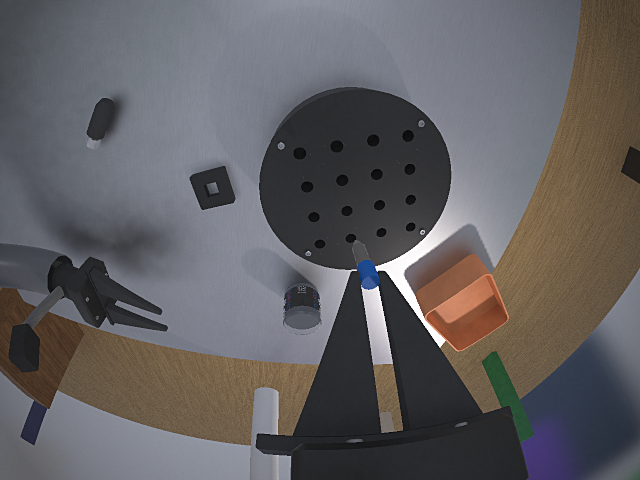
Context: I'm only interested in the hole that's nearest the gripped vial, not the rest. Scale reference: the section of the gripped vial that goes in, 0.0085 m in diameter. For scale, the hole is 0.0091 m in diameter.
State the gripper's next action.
It's lined up and straight, so push it straight in.
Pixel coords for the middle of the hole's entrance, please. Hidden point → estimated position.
[347, 211]
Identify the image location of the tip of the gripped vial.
[356, 241]
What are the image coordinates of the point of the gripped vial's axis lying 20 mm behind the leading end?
[362, 260]
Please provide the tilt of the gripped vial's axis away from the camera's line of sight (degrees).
37
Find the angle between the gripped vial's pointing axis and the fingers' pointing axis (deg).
6
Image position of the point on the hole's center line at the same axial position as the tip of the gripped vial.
[356, 241]
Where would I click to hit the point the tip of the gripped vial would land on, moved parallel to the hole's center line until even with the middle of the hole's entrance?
[347, 211]
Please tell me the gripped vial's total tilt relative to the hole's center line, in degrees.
2
